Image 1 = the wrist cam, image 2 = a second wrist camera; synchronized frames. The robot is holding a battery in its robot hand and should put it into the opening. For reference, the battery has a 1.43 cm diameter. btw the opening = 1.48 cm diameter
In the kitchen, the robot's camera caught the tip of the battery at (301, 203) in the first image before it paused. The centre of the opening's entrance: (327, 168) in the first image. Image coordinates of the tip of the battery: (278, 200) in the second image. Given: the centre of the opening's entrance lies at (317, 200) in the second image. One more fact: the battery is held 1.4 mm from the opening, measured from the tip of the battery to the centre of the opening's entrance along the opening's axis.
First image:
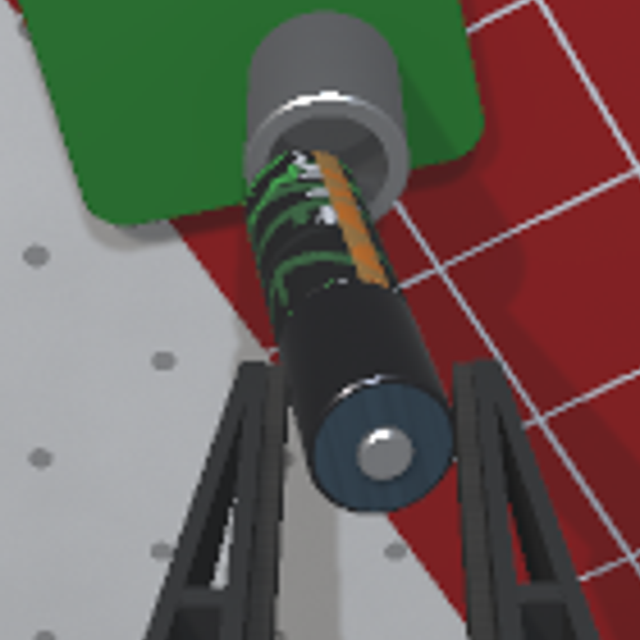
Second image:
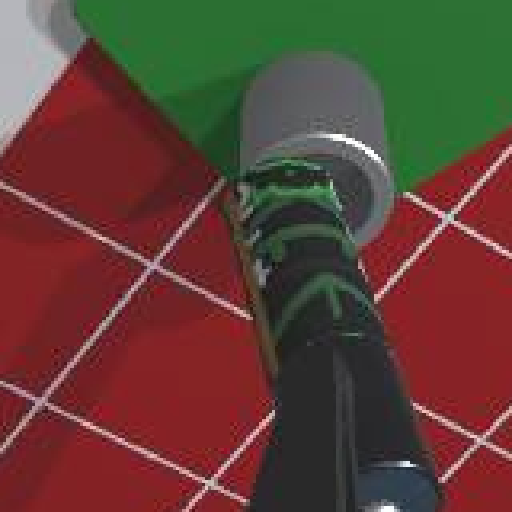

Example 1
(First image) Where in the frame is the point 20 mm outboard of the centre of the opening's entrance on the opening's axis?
(331, 270)
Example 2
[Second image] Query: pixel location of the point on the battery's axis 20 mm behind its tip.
(312, 308)
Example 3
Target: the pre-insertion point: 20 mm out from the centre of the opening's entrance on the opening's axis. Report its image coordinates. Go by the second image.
(322, 300)
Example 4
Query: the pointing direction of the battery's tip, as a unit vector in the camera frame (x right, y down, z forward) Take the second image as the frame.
[-0.26, -0.48, 0.84]
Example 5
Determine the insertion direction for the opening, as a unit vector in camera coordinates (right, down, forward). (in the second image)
[-0.07, -0.42, 0.90]
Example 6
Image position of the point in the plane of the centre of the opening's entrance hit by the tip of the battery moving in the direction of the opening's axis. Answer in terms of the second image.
(278, 193)
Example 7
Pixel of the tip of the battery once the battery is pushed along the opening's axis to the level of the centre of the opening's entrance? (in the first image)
(301, 196)
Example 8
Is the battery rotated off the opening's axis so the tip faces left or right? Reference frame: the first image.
left
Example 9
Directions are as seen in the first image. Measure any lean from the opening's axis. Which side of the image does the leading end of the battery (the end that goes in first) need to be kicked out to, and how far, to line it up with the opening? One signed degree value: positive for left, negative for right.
-8°
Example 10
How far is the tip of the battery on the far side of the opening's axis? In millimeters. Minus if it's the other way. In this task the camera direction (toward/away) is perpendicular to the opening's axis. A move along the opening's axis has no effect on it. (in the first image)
4.0
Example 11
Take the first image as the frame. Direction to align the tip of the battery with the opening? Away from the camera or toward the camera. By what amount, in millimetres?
toward, 4.0 mm
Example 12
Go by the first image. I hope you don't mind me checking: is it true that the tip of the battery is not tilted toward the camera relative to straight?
Yes
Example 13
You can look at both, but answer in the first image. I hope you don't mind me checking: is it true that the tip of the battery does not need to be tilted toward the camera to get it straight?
No
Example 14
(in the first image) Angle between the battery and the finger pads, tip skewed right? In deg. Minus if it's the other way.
-11
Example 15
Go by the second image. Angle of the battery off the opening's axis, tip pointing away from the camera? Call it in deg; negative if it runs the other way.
-4
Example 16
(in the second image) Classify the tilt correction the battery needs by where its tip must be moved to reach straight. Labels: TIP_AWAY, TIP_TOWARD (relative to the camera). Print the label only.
TIP_AWAY
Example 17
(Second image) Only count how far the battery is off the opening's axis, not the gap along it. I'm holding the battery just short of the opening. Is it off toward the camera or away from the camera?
It's off toward the camera.
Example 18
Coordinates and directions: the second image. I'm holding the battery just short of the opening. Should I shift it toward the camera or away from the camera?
I should shift it away from the camera.
